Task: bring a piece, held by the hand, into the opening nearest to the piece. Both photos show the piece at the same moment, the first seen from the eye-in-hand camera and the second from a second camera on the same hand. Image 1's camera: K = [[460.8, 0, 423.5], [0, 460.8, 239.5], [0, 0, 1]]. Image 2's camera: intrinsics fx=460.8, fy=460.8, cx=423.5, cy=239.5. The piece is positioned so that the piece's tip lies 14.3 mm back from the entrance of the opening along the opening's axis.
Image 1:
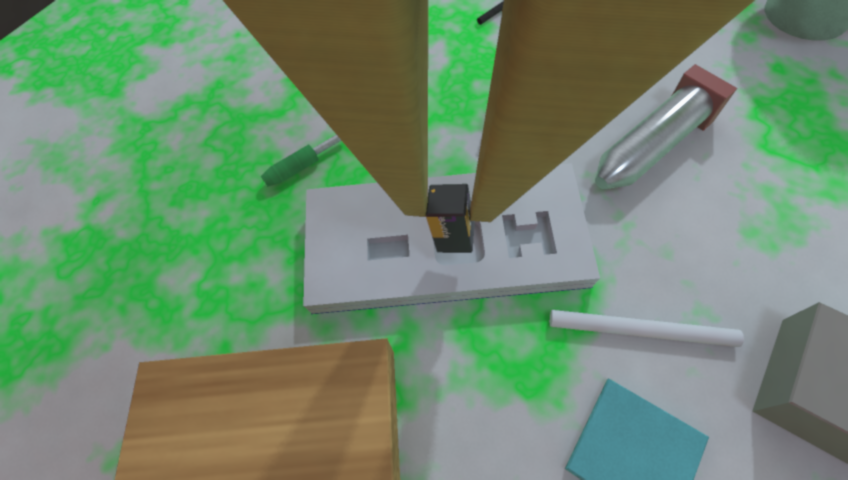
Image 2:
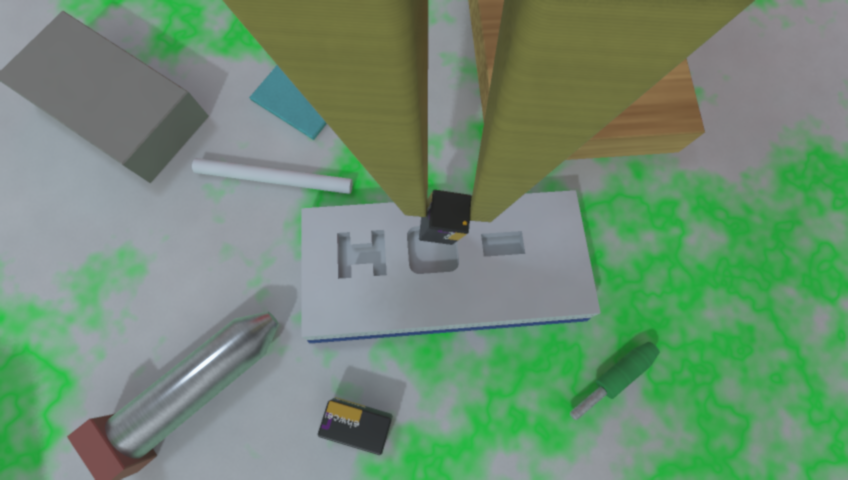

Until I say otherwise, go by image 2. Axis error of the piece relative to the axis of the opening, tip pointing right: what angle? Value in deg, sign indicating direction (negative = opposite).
-8

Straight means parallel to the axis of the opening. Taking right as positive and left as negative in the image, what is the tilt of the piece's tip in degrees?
-8°

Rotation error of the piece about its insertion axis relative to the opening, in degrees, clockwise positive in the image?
+10

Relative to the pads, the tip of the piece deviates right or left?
left

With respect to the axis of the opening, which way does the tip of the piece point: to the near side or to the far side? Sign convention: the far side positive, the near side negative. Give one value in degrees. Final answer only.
7

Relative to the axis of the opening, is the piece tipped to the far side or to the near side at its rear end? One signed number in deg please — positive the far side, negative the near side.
-7

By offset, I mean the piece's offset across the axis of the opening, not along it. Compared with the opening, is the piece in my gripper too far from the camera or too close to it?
It's too far from the camera.

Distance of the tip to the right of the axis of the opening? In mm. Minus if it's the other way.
0.5
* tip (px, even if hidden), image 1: (455, 238)
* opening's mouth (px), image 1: (458, 240)
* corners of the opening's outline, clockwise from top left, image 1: (431, 220), (479, 216), (486, 261), (435, 266)
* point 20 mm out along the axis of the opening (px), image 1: (459, 220)
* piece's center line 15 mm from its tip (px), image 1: (450, 216)
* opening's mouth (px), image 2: (432, 248)
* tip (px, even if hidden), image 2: (437, 225)
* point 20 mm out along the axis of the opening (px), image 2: (435, 233)
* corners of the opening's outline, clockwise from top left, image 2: (406, 227), (455, 223), (460, 271), (409, 274)
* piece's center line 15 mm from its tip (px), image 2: (444, 217)
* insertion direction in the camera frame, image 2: [-0.03, 0.31, 0.95]
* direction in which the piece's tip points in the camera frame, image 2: [-0.15, 0.16, 0.97]
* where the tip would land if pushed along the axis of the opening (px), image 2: (435, 237)
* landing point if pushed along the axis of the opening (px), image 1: (455, 251)

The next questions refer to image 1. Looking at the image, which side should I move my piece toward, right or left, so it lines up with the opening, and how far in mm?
Right, 1.0 mm

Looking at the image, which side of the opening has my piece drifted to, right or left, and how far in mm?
Left, 1.0 mm
